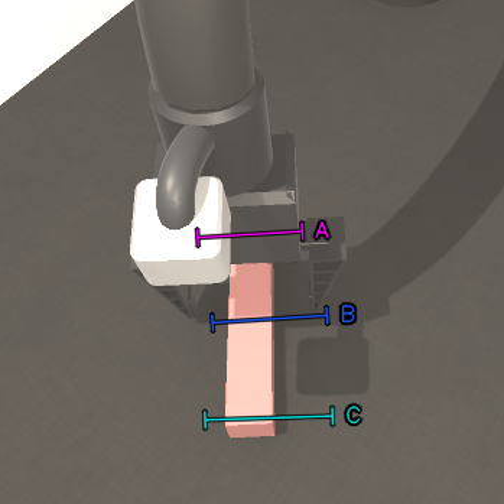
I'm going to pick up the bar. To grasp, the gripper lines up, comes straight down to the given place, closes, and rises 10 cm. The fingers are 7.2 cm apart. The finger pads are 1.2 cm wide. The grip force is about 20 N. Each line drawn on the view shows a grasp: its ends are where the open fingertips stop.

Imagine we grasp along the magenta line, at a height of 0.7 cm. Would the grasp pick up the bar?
No.
